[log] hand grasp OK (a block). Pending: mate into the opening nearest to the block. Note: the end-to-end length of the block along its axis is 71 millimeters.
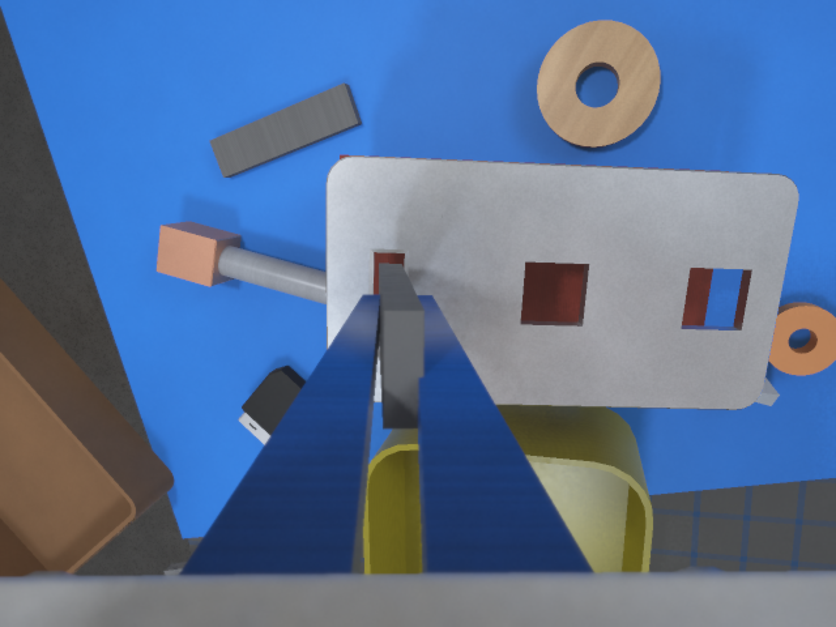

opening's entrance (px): (388, 289)
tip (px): (389, 297)
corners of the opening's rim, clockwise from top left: (373, 252), (404, 253), (402, 324), (372, 323)
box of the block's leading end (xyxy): [378, 263, 401, 330]
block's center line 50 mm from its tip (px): (397, 339)
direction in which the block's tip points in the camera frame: [-0.09, -0.18, 0.98]
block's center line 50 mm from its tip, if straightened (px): (383, 357)
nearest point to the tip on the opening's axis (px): (387, 300)
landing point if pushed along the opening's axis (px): (390, 286)
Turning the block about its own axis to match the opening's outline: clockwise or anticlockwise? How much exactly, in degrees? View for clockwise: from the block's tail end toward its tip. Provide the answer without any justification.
clockwise, 1°
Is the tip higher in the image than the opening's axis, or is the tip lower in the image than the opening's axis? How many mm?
higher, 1 mm
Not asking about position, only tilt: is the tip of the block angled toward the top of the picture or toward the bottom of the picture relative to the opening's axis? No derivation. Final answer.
down
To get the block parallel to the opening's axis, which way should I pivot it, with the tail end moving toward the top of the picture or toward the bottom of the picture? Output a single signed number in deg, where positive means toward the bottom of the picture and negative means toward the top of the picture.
4
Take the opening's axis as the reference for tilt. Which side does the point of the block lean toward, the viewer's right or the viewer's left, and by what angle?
The viewer's left, 3°
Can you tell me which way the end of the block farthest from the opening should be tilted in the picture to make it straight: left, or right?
Left
